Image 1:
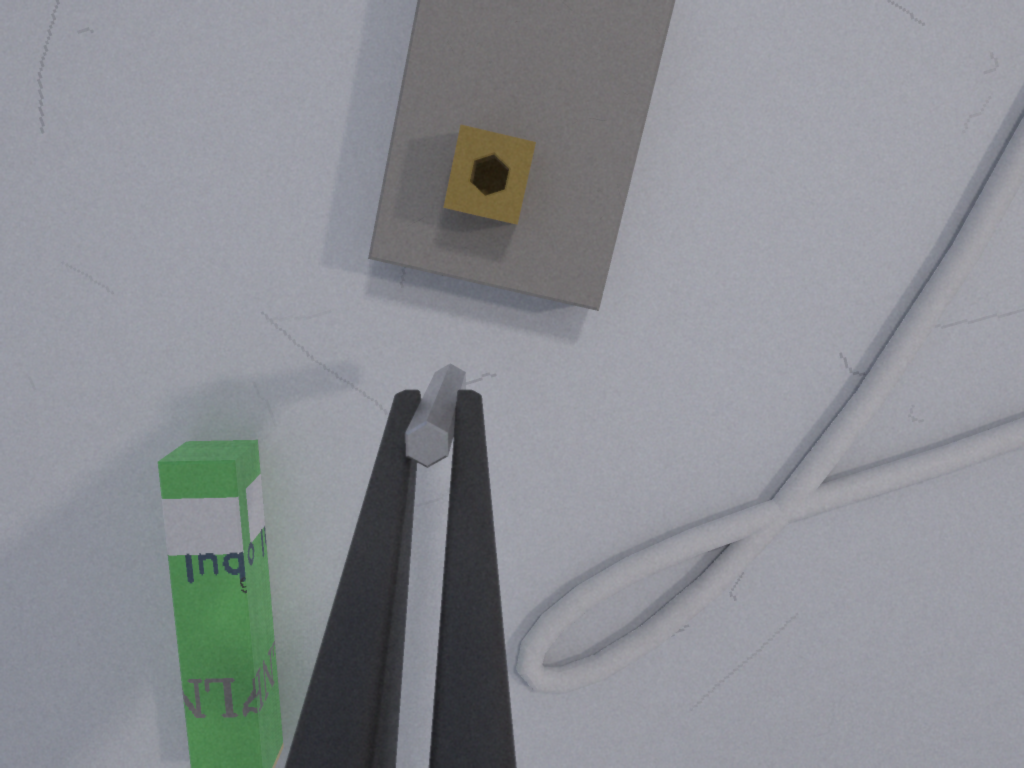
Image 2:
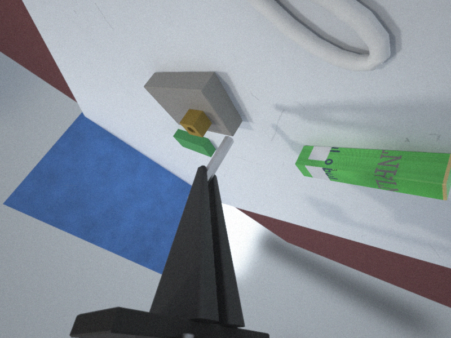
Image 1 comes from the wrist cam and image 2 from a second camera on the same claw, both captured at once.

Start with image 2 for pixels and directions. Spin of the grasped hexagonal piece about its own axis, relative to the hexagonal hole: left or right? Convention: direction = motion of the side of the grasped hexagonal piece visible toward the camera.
left
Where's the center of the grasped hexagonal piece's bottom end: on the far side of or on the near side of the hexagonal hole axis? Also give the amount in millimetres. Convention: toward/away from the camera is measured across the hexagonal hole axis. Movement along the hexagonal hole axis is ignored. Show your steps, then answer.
Leading end at (229, 138), hexagonal hole at (191, 130)
Gap along the axis ≈ 0.1 mm
Pushed straight in, it lands at (230, 138)
Its miss has a component of 14.5 px to the near side
Scale that way ≈ 0.45 px/mm
Offset = 14.5 / 0.45 = 32.2 mm
Answer: near side, 32.2 mm
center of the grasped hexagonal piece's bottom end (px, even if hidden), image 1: (450, 380)
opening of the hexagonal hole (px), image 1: (489, 175)
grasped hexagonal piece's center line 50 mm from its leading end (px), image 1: (427, 443)
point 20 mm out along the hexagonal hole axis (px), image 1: (486, 170)
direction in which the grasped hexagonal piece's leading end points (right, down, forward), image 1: [0.00, -0.20, 0.98]
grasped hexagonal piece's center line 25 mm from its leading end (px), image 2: (212, 167)
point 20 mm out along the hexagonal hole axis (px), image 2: (177, 149)
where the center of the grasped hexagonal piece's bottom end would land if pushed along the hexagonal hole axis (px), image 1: (450, 380)
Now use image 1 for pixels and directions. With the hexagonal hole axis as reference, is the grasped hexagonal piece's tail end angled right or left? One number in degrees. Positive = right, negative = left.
0
